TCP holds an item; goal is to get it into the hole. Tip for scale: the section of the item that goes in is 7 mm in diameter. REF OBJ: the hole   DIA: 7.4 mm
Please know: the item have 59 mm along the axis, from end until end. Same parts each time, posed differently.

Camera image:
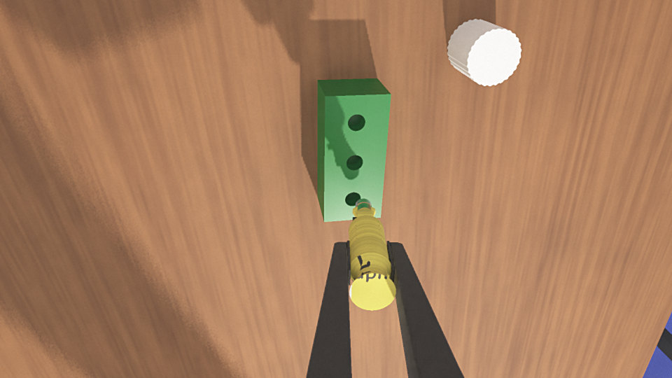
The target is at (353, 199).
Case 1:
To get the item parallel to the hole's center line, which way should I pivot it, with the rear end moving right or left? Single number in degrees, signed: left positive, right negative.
-8

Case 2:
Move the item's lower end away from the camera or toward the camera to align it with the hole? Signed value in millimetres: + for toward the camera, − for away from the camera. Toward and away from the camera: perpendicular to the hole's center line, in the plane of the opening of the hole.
-1.7
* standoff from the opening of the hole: 9.7 mm

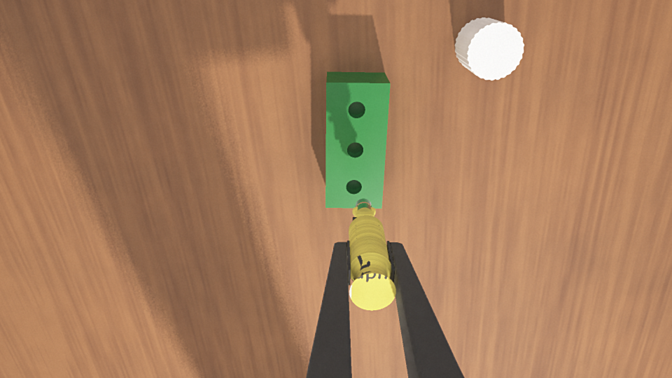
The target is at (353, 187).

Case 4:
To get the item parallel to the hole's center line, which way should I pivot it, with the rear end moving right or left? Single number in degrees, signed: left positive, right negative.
-1

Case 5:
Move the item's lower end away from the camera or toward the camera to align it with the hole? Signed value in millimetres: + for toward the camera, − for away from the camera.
+0.5
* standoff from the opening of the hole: 17.7 mm

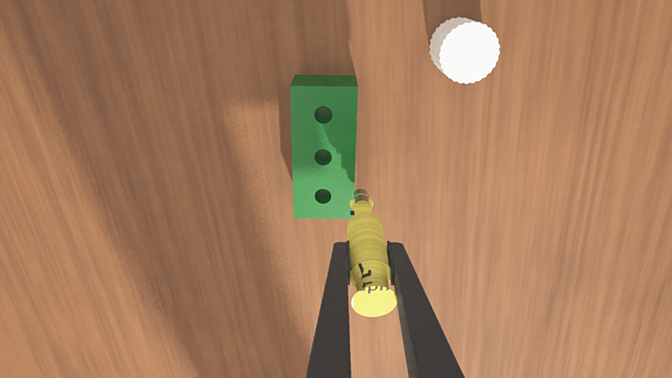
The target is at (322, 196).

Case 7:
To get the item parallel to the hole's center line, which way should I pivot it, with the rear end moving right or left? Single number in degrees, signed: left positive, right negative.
+2

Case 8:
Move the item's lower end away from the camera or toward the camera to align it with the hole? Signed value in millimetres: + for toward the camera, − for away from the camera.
-3.4
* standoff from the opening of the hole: 5.8 mm

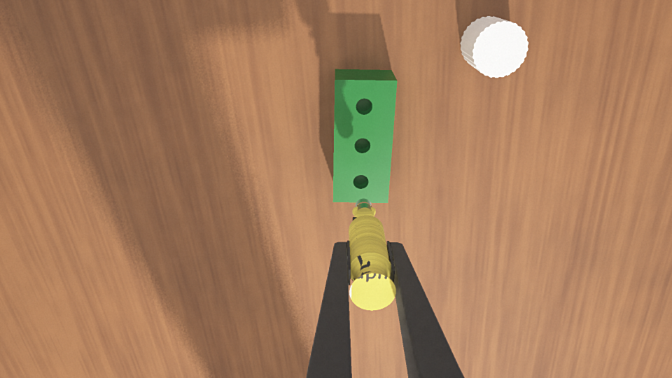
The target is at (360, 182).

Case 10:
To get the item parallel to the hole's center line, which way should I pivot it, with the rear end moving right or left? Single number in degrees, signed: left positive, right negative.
0

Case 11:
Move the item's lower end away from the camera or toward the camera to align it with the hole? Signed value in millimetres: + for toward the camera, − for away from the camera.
0.0
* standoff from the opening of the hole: 23.3 mm
